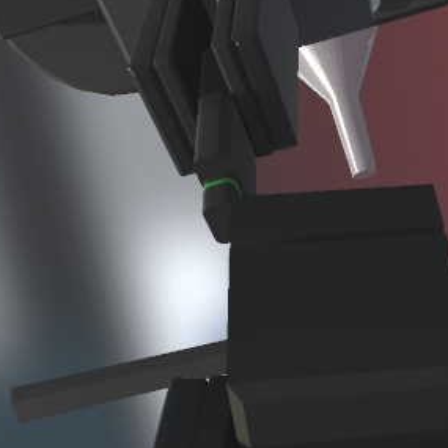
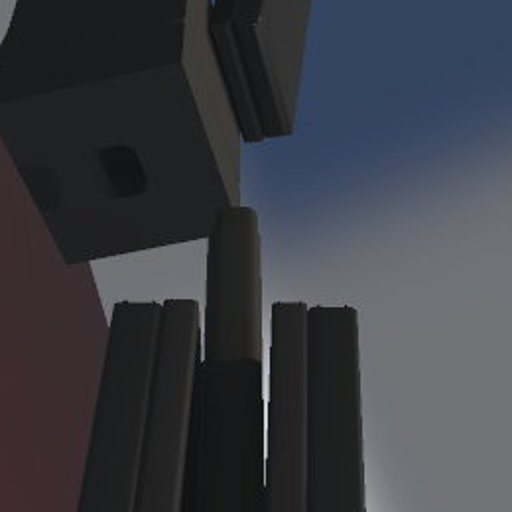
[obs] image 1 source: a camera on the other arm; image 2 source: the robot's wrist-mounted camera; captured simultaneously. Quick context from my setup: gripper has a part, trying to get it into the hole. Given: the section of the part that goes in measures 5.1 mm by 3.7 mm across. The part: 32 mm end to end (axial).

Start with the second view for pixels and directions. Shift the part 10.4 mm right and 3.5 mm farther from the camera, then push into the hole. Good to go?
Not yet. That move goes the wrong way. Turn the part 14 degrees counterclockwise, as seen from its tail end. Shift the part 10.4 mm left and 3.5 mm farther from the camera. Then slide it straight in.
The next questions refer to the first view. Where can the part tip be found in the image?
[225, 223]
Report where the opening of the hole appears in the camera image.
[337, 276]
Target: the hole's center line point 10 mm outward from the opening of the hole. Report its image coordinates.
[330, 217]
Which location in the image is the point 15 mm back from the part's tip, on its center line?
[227, 148]
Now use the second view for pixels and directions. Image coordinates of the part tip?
[235, 229]
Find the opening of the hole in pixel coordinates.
[119, 172]
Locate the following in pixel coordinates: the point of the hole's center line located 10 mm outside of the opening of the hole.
[109, 244]
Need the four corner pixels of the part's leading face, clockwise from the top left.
[212, 205], [257, 205], [257, 252], [214, 252]
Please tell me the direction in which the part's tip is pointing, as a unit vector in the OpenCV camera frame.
[-0.01, -0.72, 0.69]
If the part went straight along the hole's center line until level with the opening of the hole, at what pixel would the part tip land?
[236, 151]
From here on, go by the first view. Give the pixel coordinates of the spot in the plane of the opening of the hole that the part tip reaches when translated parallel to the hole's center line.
[223, 288]
